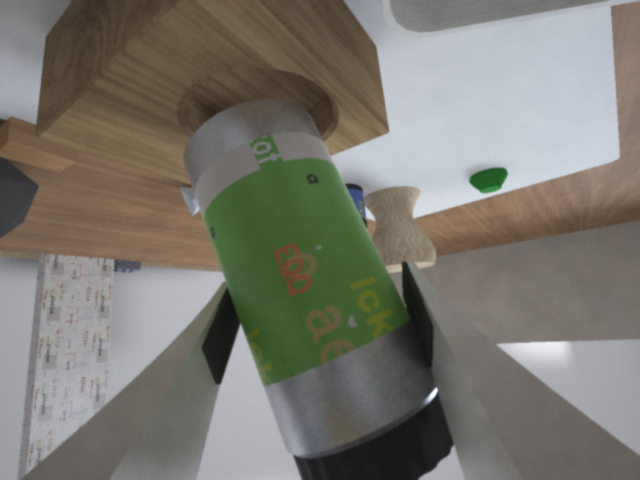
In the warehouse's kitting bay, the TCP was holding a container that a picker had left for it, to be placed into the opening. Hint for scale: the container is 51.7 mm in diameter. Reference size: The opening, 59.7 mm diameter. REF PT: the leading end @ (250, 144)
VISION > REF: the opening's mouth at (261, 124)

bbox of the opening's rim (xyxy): [182, 72, 333, 158]
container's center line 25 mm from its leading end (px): (273, 199)
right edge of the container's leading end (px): (306, 129)
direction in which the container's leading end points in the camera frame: [-0.40, -0.88, 0.25]
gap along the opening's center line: 11 mm
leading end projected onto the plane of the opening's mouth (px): (249, 119)
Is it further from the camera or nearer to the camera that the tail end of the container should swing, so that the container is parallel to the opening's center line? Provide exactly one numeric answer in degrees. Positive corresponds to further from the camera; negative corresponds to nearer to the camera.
6
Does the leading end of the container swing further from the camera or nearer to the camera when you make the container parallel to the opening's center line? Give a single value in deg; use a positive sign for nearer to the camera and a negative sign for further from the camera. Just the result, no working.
6
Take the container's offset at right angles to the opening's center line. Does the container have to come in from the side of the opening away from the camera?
No
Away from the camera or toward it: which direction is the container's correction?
Away from the camera.
